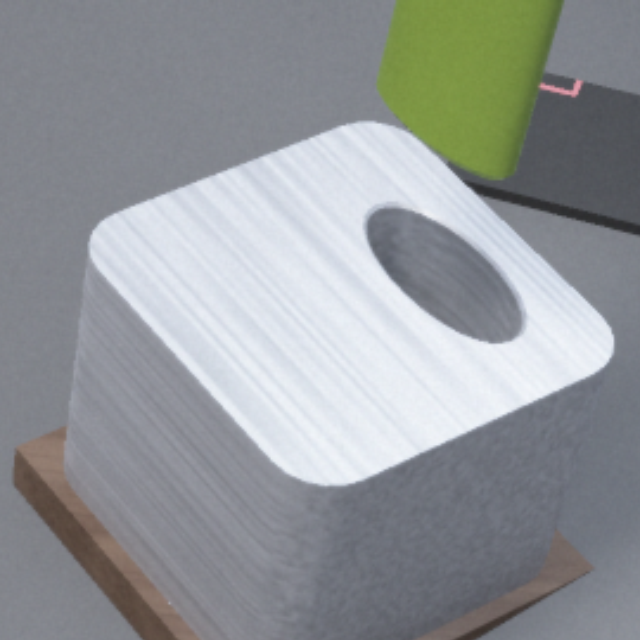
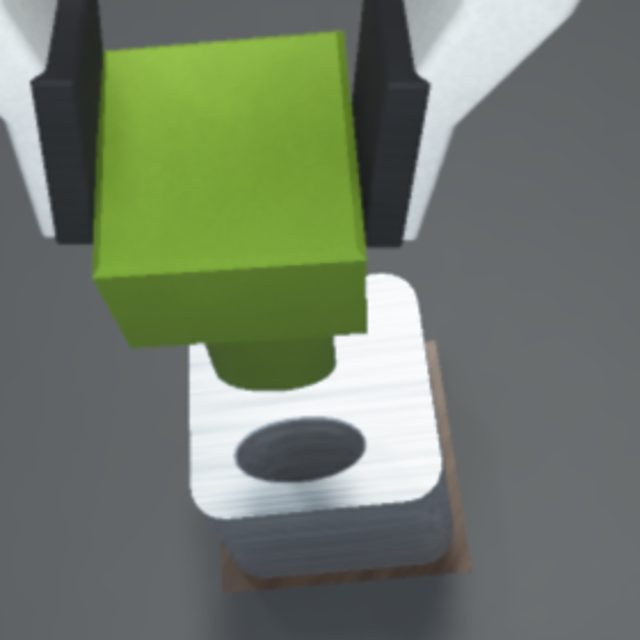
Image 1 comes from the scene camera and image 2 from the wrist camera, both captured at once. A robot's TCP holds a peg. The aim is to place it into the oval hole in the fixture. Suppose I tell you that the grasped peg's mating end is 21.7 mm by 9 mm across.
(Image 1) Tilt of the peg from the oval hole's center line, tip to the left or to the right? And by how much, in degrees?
left, 1°
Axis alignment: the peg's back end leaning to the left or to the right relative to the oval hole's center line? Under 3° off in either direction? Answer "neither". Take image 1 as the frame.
neither
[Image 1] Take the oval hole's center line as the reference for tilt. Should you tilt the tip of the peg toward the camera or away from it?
away
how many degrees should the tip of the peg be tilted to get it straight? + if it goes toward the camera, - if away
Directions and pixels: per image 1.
-10°
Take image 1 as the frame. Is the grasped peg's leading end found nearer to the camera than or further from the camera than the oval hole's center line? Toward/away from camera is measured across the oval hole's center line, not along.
nearer
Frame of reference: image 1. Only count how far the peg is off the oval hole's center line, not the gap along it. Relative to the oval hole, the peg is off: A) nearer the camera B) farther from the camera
A
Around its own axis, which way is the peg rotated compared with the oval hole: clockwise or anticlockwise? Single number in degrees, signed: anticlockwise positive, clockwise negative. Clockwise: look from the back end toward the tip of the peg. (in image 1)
-1
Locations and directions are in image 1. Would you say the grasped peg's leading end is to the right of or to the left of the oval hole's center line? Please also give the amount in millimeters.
left, 3.8 mm
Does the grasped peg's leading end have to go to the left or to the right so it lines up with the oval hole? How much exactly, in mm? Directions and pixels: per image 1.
right, 3.8 mm
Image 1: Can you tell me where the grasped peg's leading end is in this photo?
(442, 133)
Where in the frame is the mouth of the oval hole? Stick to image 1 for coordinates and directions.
(444, 271)
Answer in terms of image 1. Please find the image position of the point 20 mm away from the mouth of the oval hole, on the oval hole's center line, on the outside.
(477, 137)
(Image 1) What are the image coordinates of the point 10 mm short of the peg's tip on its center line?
(464, 52)
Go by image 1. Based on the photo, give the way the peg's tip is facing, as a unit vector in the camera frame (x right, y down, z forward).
[-0.17, 0.76, 0.63]
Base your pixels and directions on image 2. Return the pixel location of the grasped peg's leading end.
(275, 369)
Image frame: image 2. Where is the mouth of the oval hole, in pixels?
(299, 449)
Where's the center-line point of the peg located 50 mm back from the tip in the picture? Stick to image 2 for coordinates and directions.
(249, 257)
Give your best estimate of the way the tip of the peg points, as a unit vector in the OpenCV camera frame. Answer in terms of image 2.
[0.13, 0.52, 0.84]
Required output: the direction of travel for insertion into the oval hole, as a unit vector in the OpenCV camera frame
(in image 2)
[0.23, 0.62, 0.75]
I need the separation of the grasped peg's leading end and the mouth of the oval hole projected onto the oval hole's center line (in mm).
22.8 mm
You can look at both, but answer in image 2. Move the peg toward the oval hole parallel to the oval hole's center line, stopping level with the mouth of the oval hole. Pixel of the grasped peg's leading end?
(297, 421)
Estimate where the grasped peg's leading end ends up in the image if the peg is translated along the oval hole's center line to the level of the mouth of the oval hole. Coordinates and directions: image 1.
(406, 287)
